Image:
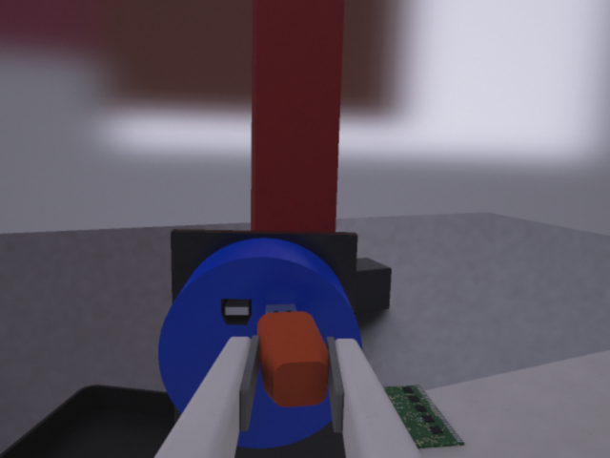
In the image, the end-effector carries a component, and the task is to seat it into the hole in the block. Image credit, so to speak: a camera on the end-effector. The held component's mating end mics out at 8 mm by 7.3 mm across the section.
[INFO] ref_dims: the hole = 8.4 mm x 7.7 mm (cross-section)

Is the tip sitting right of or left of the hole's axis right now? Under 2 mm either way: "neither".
right
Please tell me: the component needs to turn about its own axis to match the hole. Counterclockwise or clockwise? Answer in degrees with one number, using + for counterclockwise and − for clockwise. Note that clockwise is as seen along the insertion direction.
0
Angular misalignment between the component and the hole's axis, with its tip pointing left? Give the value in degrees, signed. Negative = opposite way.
7
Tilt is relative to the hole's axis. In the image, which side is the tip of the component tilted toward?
Left
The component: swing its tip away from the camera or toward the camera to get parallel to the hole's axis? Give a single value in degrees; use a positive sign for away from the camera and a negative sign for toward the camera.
2
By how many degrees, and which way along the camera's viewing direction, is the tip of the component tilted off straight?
2° toward the camera
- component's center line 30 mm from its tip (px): [296, 370]
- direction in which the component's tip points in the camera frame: [-0.17, -0.23, 0.96]
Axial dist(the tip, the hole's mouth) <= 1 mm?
yes
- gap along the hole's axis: 0.6 mm
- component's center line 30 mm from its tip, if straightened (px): [279, 364]
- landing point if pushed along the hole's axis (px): [279, 315]
